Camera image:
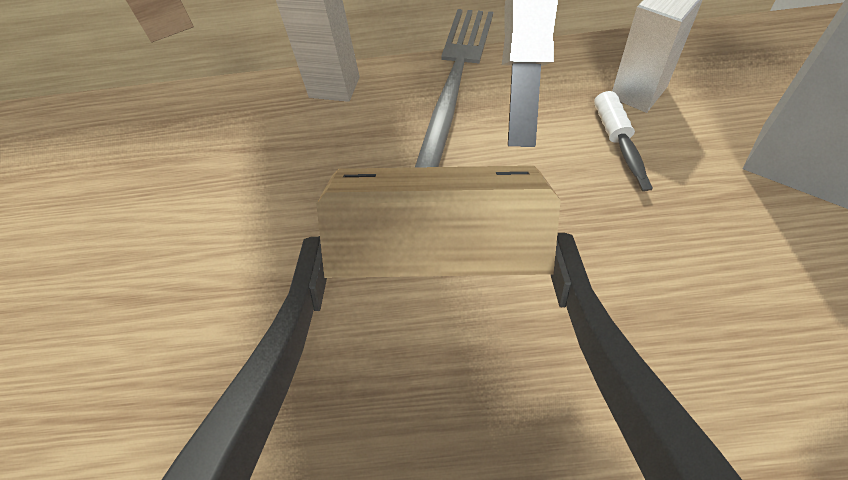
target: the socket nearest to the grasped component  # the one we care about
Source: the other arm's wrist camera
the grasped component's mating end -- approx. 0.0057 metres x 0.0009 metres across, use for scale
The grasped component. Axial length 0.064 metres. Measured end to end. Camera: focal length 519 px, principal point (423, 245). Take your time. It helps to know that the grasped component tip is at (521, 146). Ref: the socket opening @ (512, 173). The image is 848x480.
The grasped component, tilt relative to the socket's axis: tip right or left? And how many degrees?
0.0°
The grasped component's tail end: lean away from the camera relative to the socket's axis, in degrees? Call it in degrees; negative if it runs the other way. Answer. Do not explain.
10.8
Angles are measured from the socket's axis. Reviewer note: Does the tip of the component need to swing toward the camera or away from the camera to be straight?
The tip needs to swing 10.8° away from the camera.
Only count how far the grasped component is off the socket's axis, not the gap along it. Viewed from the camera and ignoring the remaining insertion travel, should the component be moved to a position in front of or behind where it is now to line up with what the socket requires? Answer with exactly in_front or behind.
behind
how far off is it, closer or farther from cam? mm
closer, 1 mm
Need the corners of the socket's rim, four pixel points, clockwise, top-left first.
(496, 172), (527, 171), (528, 174), (497, 174)
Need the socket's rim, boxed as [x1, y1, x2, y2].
[496, 171, 528, 174]
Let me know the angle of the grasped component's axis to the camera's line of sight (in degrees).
87.2°
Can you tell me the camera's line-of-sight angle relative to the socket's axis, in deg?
73.6°
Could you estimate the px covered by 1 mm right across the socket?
4.8
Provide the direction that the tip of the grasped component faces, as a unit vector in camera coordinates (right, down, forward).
[-0.02, 0.97, 0.24]
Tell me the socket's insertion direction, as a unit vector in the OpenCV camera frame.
[0.02, 0.91, 0.41]
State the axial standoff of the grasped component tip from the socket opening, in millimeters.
6 mm
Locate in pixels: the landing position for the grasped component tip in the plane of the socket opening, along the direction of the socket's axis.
(519, 175)
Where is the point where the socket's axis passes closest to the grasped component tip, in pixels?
(514, 144)
